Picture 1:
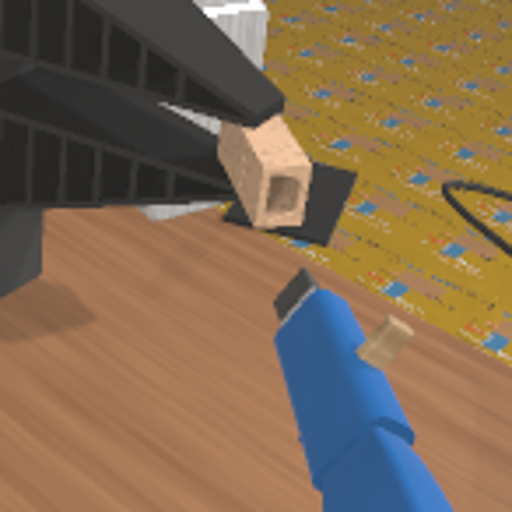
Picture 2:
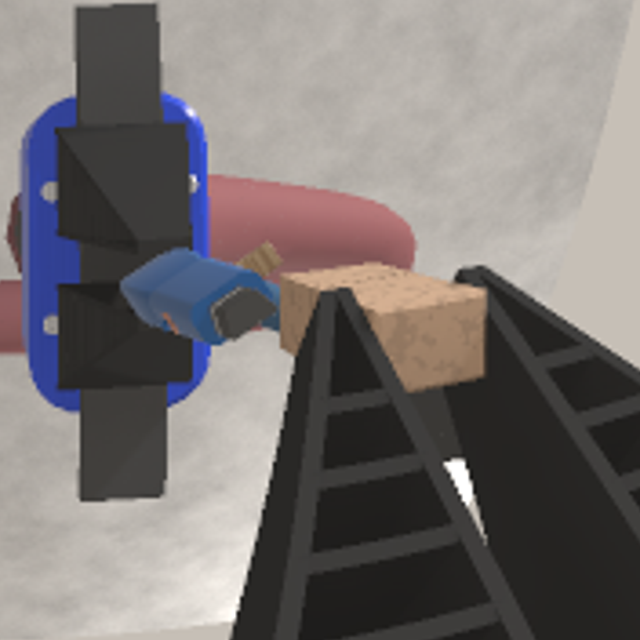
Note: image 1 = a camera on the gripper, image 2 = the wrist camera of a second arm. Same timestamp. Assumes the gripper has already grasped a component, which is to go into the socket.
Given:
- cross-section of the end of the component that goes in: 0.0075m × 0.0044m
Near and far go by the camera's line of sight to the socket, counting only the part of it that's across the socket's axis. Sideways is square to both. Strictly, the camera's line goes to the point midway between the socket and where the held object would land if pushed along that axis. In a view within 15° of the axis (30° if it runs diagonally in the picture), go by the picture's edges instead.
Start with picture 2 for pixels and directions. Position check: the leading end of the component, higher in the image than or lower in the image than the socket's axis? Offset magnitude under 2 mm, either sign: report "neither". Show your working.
Tip at (248, 313), socket at (328, 305)
Gap along the axis ≈ 22.0 mm
Pushed straight in, it lands at (307, 344)
Its miss has a component of 44.3 px toward the bottom of the picture
Scale that way ≈ 9.02 px/mm
Offset = 44.3 / 9.02 = 4.9 mm
So: Lower
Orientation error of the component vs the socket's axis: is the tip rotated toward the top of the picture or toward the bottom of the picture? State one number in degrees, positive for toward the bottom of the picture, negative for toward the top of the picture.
-3
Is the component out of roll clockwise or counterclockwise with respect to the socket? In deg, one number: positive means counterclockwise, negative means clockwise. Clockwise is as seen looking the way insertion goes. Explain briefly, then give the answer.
Across its tip, its midline runs from (224, 329) to (271, 296)
Matched to the socket, that would run from (220, 315) to (275, 310)
So it's rolled about 31° clockwise
So: -31
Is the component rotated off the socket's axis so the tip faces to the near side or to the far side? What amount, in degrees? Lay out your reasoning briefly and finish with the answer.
Tip at (248, 313)
50 mm back along its center line: (174, 289)
If it were straight, that would be at (162, 265)
The difference has a component of 22.3 px to the far side
At about 5.41 px/mm, that's 22.3 / 5.41 = 4.1 mm
Its rear end leans asin(4.1 / 50) = 5° that way, so its tip points to the near side
So: 5 degrees to the near side
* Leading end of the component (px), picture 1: (297, 290)
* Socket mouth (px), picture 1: (283, 197)
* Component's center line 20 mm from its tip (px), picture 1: (330, 374)
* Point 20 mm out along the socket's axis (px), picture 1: (322, 266)
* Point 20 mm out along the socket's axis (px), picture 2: (271, 282)
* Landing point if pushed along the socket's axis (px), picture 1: (257, 211)
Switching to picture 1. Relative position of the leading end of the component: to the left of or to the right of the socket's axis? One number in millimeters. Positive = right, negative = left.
-4.9
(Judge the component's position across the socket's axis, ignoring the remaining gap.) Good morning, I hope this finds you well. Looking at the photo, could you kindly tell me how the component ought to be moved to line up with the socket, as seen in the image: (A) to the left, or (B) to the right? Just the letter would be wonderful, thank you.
B
